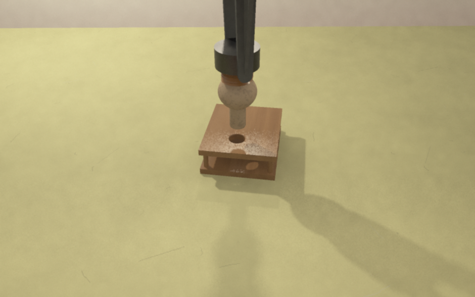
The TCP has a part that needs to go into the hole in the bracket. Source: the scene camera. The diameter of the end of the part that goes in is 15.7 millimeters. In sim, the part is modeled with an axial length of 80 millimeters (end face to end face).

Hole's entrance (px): x=237, y=138
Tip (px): x=237, y=125
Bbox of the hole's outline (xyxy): [228, 133, 245, 143]
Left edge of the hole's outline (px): x=228, y=138
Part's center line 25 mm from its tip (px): x=237, y=102
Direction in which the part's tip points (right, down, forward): [0.01, 0.81, 0.59]
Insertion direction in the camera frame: [0.01, 0.81, 0.59]
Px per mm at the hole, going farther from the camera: 0.6
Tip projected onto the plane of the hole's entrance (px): x=237, y=139
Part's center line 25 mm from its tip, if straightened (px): x=237, y=102
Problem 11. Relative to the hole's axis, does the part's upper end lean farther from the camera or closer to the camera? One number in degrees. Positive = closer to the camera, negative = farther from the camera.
0.1
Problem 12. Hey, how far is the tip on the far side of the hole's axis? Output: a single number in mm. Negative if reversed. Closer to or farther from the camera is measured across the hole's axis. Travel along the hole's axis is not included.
-2.4
